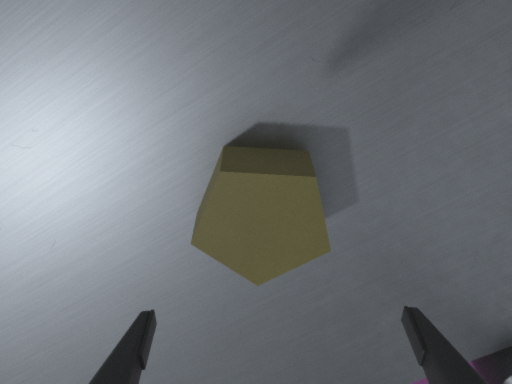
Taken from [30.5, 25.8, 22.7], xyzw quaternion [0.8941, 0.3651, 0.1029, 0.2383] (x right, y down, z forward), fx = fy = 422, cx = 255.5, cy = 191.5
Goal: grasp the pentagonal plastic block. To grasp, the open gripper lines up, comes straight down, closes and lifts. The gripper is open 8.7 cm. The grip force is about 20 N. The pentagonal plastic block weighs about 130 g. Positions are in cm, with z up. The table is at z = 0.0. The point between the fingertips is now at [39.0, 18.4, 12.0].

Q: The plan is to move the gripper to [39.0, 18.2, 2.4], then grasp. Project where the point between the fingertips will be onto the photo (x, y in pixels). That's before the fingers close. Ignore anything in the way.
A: [265, 185]

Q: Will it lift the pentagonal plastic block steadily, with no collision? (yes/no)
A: yes

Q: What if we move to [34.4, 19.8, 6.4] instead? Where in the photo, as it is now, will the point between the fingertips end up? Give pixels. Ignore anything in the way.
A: [217, 140]

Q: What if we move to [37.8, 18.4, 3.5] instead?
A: [253, 179]

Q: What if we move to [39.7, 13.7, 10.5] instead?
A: [209, 353]
